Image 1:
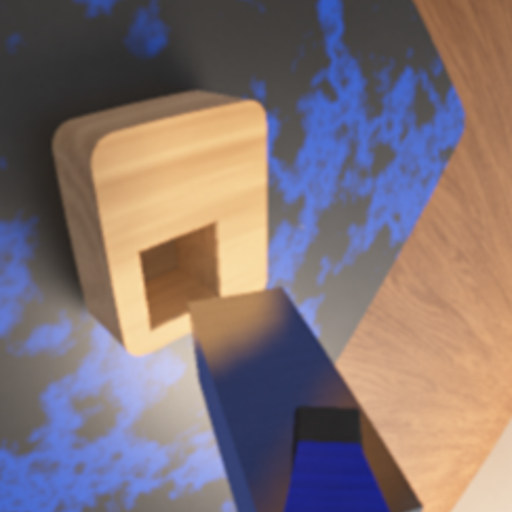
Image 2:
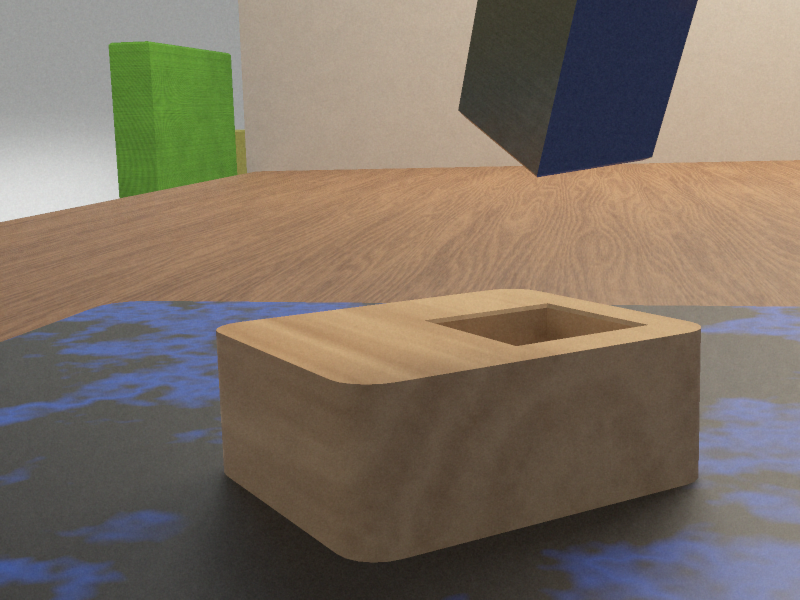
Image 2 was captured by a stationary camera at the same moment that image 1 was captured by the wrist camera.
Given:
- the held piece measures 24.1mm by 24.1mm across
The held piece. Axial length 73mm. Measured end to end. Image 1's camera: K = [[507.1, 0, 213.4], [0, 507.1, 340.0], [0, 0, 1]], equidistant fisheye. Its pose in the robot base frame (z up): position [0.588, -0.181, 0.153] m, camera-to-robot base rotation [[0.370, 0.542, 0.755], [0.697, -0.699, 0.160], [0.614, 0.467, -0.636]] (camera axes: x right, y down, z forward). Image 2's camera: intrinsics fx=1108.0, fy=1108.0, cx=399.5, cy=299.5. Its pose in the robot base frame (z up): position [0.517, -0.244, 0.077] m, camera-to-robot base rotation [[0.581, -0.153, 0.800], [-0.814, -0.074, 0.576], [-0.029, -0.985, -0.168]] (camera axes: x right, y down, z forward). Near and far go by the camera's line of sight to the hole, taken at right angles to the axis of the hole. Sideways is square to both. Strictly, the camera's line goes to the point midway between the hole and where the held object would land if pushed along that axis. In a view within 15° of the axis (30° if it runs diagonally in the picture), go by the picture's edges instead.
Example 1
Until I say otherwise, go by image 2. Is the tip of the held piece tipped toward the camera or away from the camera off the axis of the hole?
away

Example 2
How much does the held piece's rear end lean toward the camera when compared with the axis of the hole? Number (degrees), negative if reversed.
23.8

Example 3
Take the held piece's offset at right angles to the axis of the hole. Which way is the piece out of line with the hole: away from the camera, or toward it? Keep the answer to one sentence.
It is out of line toward the camera.

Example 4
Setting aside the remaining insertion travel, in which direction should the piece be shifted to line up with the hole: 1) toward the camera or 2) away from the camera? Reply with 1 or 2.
2

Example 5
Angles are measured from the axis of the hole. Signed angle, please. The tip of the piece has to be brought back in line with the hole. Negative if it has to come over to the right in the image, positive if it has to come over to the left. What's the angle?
-12.0°

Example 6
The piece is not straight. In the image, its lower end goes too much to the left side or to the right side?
left

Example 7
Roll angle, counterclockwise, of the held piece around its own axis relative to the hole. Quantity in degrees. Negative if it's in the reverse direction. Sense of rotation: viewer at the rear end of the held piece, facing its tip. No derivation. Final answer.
0.0
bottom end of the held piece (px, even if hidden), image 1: (237, 332)
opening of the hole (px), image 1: (183, 276)
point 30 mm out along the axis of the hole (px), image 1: (247, 318)
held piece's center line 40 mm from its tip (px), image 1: (284, 438)
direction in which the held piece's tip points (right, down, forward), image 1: [-0.20, -0.54, 0.82]
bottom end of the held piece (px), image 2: (552, 138)
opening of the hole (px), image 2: (533, 322)
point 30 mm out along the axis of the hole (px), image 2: (532, 155)
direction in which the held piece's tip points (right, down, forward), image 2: [-0.13, 0.82, 0.56]
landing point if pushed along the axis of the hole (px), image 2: (553, 327)
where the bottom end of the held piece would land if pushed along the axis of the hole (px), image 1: (167, 283)
